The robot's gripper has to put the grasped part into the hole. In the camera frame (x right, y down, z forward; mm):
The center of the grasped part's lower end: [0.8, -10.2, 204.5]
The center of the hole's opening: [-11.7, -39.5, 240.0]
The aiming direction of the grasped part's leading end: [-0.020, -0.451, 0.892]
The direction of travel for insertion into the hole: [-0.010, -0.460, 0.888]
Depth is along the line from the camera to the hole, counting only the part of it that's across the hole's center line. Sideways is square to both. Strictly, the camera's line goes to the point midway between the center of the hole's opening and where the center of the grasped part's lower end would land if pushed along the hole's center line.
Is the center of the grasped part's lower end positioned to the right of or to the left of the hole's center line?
Right
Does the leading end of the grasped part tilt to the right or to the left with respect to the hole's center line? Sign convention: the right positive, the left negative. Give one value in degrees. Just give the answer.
-1
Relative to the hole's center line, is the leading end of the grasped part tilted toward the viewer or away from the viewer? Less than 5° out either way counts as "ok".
ok
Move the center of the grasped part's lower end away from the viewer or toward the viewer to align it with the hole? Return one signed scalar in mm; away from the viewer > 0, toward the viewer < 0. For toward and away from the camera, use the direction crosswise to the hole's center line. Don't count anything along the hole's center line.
-9.2
